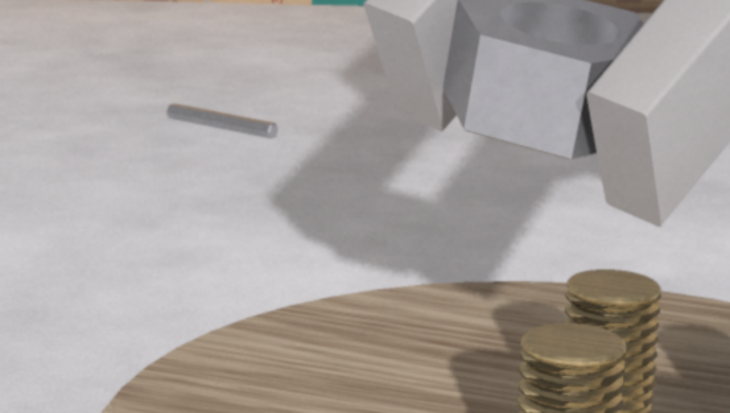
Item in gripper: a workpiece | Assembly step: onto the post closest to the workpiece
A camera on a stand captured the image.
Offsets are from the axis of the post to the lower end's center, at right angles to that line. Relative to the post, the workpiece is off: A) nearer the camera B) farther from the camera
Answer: A
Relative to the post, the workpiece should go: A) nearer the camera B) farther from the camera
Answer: B
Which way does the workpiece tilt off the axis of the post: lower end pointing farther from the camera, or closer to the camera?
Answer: farther
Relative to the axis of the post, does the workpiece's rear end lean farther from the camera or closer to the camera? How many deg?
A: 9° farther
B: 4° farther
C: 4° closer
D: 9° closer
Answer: D
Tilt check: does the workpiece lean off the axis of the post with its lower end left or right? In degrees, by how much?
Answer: left, 8°
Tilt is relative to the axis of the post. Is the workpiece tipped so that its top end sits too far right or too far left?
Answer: right
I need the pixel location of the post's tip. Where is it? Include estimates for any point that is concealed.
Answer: (573, 340)
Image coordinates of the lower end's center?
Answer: (542, 115)
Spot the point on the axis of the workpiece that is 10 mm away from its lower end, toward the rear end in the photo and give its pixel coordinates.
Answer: (555, 48)
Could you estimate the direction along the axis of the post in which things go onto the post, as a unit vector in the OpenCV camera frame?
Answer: [-0.03, 0.97, 0.24]
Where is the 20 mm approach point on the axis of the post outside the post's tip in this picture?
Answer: (581, 209)
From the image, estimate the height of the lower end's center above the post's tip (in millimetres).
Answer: 35 mm
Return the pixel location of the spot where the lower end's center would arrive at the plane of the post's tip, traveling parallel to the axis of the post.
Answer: (530, 356)
